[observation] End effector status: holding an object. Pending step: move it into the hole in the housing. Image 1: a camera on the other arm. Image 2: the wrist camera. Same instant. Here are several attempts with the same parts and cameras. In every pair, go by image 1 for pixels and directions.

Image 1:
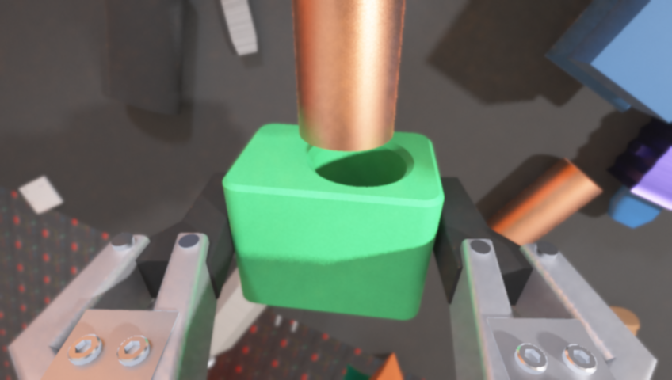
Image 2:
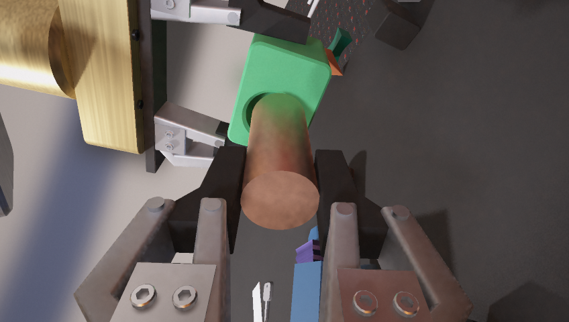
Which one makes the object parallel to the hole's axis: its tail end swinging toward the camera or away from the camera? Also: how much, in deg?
Toward, 2°

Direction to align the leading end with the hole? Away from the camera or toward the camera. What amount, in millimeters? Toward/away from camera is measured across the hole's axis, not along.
Toward, 2.7 mm
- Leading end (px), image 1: (345, 131)
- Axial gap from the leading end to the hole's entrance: 6.4 mm

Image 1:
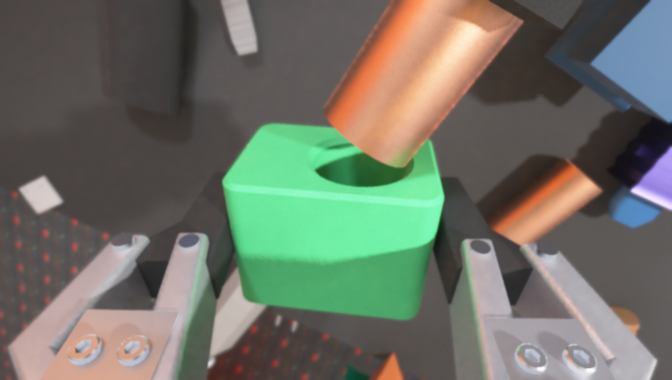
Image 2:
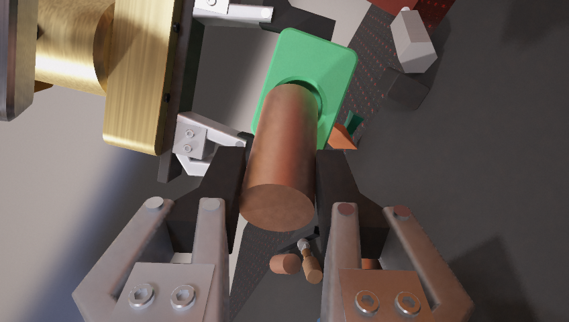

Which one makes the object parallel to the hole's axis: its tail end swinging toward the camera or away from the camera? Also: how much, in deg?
Toward, 7°

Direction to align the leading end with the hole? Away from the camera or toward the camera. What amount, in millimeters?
Away, 2.9 mm
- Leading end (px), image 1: (365, 134)
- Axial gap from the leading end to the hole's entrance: 8.2 mm

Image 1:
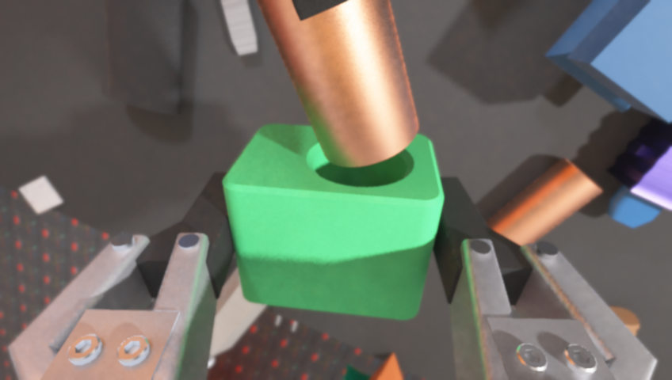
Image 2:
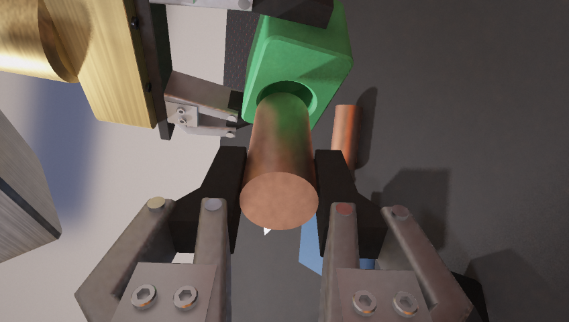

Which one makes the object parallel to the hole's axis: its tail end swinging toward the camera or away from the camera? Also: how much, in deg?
Away, 7°

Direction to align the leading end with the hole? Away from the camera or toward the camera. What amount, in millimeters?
Away, 1.6 mm
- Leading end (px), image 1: (369, 136)
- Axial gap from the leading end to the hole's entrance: 7.3 mm

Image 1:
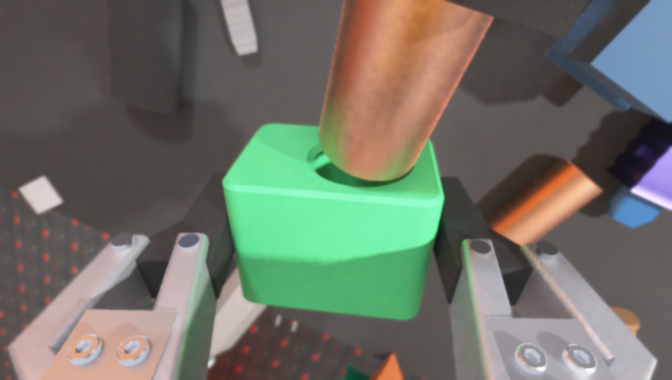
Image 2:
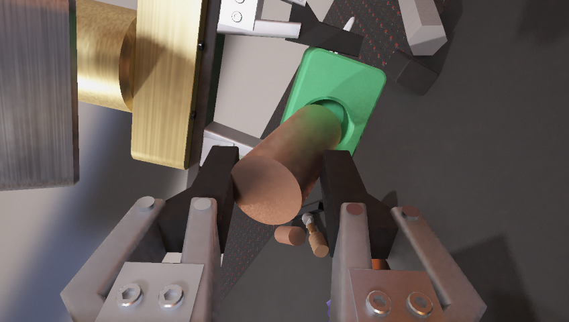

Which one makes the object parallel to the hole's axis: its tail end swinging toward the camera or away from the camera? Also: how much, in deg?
Away, 19°

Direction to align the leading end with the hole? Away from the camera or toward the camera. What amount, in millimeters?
Away, 5.4 mm
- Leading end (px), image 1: (368, 140)
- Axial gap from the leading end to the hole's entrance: 8.0 mm

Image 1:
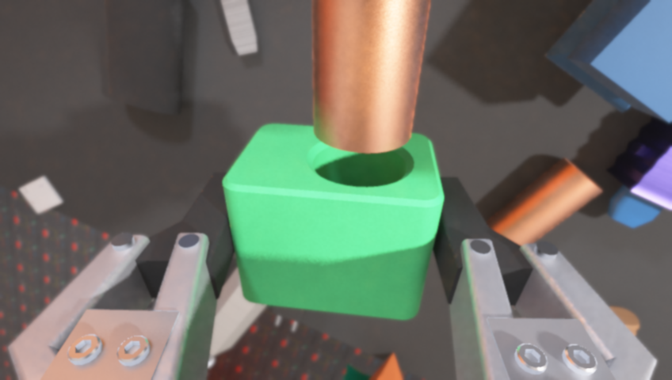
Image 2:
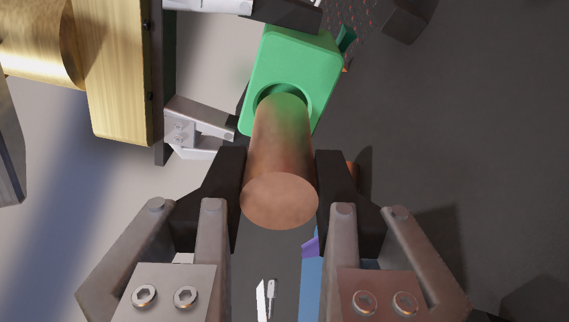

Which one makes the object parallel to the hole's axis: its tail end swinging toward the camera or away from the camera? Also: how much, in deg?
0°

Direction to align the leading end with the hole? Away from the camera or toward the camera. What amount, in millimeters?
0.0 mm
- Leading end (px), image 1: (361, 130)
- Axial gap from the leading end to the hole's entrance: 8.1 mm
